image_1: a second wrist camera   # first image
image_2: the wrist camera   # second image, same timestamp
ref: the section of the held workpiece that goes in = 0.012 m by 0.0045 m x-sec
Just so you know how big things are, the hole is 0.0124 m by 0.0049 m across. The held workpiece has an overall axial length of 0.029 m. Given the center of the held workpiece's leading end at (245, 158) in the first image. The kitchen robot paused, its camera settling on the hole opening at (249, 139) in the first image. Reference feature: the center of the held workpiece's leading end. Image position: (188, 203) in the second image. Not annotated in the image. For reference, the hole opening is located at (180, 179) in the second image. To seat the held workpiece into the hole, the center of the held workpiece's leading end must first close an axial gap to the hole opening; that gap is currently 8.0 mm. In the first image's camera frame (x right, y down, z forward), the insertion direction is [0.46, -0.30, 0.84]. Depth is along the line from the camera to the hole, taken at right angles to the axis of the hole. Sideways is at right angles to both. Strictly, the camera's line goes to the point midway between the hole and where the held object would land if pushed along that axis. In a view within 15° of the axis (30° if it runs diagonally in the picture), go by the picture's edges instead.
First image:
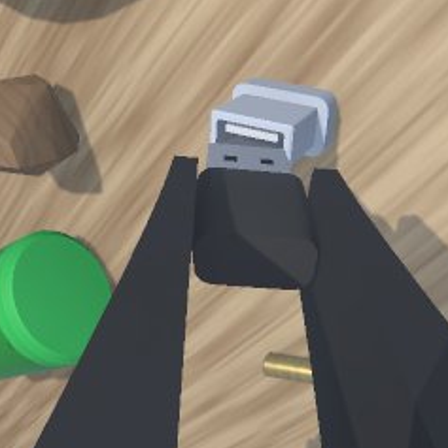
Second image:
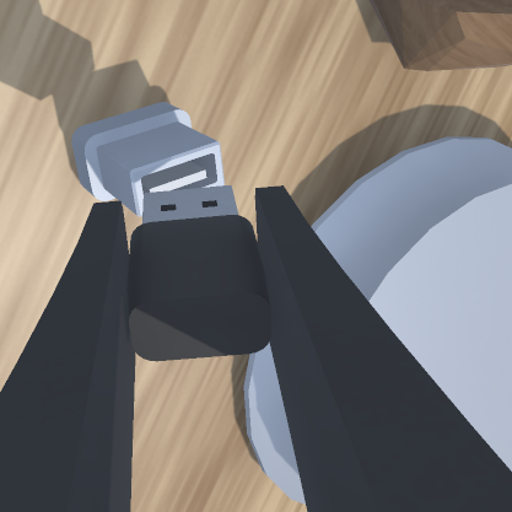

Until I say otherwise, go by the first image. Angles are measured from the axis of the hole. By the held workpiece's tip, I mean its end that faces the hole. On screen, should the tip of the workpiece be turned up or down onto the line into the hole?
down

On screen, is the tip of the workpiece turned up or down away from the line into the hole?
up

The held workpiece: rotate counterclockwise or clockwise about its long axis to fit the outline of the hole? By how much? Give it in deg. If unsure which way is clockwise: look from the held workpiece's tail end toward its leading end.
counterclockwise, 3°

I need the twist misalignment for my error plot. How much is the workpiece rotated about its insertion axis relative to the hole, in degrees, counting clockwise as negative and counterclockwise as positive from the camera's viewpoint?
-3°
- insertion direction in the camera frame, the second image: [-0.44, -0.31, 0.84]

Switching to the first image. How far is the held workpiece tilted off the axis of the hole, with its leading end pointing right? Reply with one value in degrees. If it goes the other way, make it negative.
-27

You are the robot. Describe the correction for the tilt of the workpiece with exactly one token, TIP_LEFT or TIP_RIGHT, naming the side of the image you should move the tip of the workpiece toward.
TIP_RIGHT
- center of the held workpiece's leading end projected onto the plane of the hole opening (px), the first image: (265, 143)
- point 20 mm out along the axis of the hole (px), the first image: (190, 179)

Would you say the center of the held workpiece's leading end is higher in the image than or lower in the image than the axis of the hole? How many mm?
lower, 0.3 mm
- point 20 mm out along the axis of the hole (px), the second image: (257, 228)
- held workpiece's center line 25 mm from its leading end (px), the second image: (198, 303)
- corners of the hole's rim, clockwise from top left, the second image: (140, 177), (214, 152), (217, 181), (145, 207)
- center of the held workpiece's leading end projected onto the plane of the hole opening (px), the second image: (162, 185)
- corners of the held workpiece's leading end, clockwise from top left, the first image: (208, 142), (285, 148), (281, 175), (205, 168)
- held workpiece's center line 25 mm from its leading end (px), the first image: (253, 241)
